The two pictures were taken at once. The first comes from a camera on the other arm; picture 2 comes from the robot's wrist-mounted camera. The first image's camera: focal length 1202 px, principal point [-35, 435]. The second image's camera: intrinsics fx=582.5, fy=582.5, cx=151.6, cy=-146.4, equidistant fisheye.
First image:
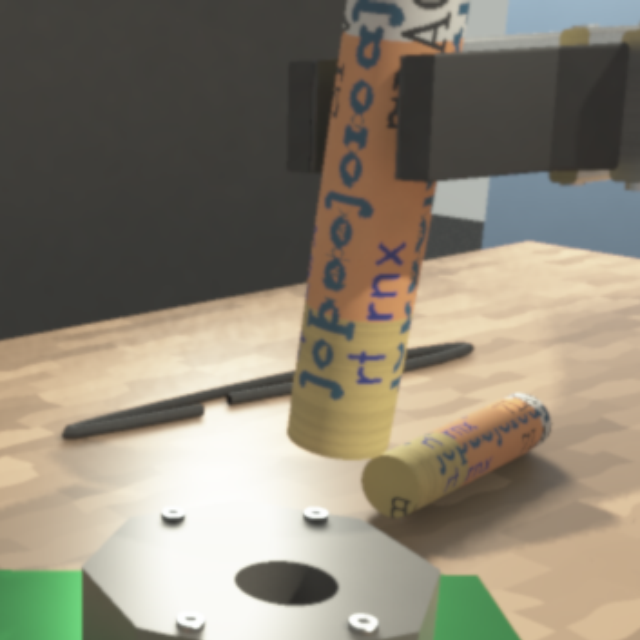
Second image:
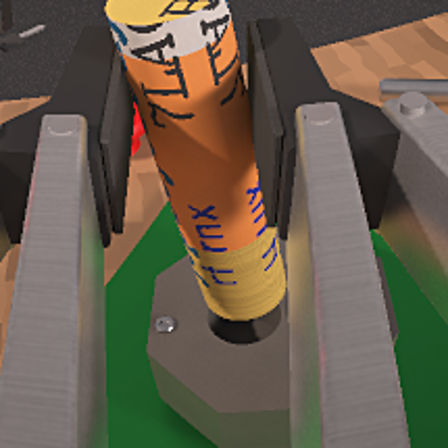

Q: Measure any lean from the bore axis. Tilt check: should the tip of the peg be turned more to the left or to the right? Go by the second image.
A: left
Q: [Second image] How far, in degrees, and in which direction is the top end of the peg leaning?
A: 7° to the left
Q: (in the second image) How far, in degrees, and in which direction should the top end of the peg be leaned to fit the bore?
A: 7° to the right
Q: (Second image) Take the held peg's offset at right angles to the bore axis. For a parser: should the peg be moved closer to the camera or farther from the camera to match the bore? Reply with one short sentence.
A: It should be moved farther from the camera.
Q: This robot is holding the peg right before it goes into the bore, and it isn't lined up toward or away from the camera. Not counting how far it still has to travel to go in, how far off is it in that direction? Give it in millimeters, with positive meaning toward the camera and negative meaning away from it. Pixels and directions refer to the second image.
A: +11.3 mm
